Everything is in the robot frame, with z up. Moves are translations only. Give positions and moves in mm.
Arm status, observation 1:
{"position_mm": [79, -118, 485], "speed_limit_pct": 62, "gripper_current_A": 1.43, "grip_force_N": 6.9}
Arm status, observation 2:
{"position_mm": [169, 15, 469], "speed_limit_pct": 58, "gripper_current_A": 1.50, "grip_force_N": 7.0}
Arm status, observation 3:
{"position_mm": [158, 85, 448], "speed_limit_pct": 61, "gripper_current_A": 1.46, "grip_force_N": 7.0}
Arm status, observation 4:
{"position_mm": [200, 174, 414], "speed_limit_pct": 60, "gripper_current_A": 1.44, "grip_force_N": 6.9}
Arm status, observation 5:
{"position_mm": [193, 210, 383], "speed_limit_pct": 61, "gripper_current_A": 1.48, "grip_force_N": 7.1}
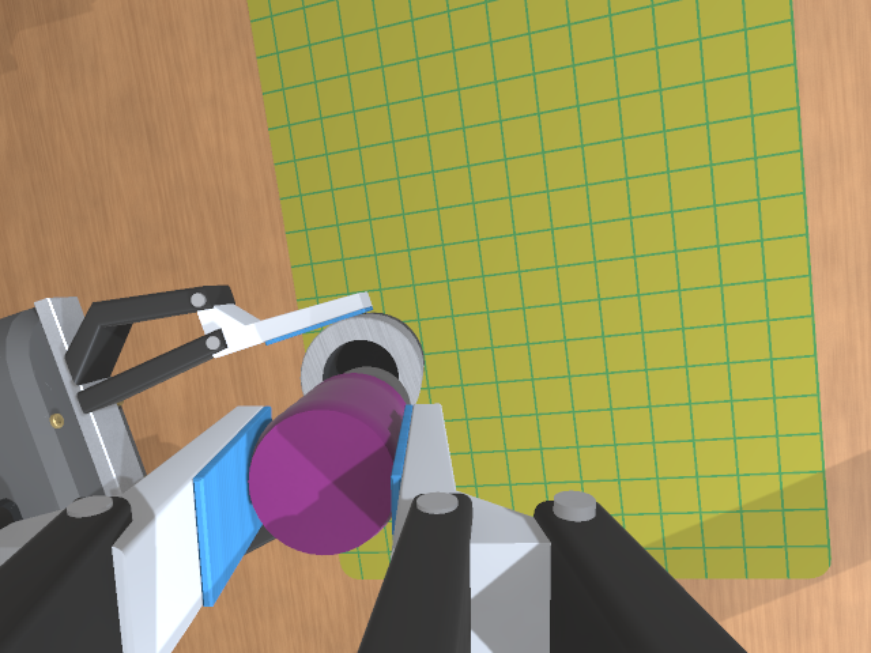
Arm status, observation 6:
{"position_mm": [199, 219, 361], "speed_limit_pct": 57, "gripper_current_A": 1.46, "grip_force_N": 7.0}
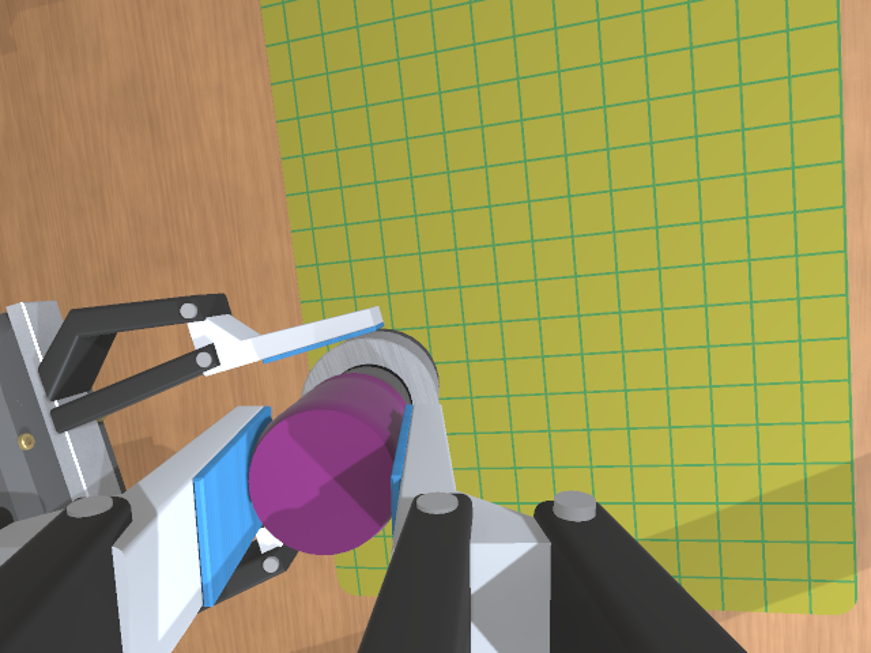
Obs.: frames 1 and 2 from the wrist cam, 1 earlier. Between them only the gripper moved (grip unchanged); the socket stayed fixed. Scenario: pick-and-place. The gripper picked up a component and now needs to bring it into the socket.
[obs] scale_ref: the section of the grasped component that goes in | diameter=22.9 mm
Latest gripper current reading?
1.46 A
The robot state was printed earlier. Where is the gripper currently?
[199, 219, 361]
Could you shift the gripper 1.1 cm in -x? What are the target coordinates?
[188, 219, 361]
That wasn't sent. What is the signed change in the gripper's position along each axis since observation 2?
[30, 204, -108]
